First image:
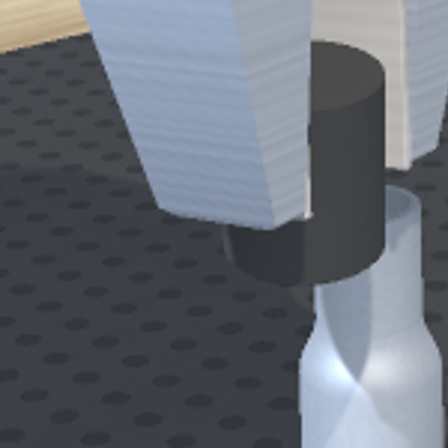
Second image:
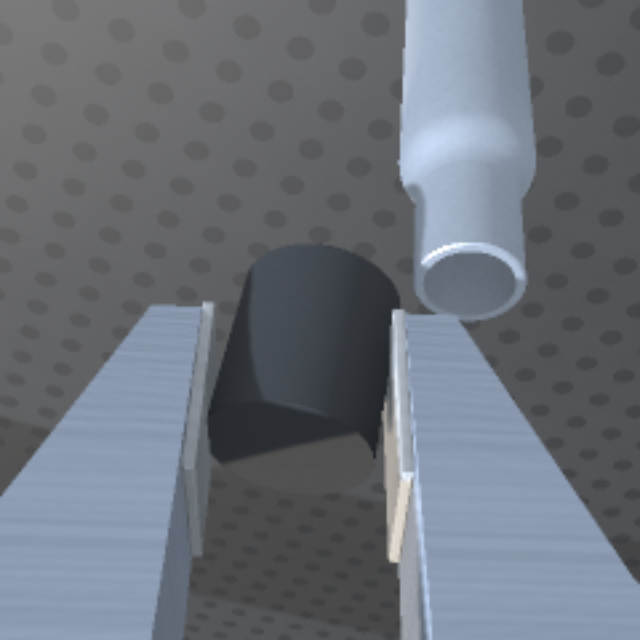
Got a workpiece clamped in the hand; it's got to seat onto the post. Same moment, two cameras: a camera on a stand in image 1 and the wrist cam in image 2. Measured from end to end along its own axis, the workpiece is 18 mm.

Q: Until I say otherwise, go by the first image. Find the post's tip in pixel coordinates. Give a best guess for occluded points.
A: [366, 202]
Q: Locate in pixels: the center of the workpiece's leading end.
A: [304, 245]
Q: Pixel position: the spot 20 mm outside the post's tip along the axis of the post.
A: [361, 12]
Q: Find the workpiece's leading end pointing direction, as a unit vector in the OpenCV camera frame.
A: [0.01, 0.93, 0.38]
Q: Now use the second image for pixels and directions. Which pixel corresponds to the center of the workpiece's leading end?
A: [323, 294]
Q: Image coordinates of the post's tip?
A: [469, 284]
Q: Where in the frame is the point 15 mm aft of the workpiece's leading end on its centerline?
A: [293, 423]
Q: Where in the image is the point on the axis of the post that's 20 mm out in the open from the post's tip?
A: [472, 455]
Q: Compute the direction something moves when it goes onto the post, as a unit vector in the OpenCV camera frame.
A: [0.08, -0.74, 0.67]
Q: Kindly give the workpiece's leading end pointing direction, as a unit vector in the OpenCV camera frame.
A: [0.18, -0.78, 0.60]
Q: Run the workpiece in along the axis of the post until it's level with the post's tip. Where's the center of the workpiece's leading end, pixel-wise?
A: [323, 287]
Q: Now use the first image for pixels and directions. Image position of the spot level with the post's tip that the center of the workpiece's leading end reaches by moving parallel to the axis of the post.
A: [305, 255]
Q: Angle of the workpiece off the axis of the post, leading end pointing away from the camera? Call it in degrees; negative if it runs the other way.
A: 7
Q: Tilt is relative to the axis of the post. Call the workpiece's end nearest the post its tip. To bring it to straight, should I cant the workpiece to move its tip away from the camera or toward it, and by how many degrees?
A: Tip toward the camera, 7°
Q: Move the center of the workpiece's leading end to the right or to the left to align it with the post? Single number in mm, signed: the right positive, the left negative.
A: 6.1
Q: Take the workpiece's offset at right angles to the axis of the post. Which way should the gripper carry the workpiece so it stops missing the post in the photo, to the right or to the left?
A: It should carry it to the right.
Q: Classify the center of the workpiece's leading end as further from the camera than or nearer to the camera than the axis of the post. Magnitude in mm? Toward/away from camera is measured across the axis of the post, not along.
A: nearer, 12.9 mm
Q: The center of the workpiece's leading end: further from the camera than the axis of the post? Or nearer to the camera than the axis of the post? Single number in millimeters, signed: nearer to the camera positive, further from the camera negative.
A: 12.9
